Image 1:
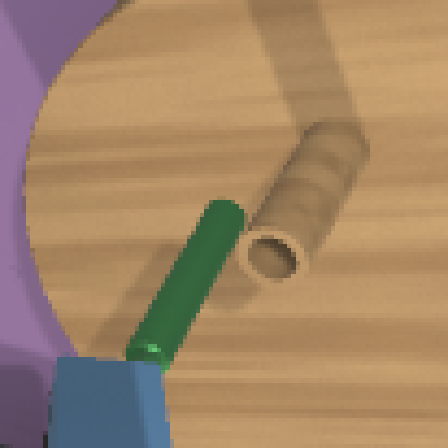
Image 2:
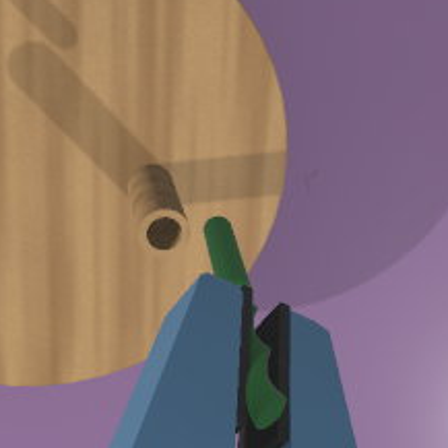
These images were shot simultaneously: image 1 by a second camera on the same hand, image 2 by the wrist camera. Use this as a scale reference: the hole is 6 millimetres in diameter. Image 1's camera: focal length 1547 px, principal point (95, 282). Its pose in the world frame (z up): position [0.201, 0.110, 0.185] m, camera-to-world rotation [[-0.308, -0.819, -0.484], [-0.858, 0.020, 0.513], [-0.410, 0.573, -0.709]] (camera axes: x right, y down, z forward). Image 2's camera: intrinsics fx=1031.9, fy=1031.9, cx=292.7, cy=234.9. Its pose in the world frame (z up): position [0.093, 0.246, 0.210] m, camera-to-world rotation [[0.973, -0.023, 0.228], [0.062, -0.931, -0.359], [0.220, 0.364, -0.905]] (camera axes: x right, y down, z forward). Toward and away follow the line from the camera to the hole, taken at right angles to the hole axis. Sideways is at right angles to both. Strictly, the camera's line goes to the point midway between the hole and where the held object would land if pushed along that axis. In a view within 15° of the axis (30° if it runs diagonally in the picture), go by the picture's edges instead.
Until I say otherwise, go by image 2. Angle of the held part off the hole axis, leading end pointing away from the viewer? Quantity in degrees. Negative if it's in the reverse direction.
0
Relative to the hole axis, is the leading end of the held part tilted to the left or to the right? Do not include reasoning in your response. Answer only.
right
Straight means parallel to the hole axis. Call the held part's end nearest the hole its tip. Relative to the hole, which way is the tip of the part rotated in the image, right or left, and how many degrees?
Right, 3 degrees
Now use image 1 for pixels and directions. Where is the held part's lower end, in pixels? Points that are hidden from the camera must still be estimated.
(227, 213)
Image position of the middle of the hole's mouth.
(272, 258)
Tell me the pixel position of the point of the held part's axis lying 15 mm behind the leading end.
(181, 296)
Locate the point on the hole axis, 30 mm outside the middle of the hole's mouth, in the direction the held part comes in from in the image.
(174, 425)
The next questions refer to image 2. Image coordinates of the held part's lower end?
(217, 228)
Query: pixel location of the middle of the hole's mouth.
(164, 233)
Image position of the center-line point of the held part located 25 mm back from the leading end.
(235, 293)
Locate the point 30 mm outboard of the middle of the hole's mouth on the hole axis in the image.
(187, 311)
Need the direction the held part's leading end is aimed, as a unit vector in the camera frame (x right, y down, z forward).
[-0.17, -0.38, 0.91]
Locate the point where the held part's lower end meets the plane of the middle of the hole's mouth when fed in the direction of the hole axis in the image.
(214, 221)
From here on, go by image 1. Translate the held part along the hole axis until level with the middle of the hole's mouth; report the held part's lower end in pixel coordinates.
(237, 198)
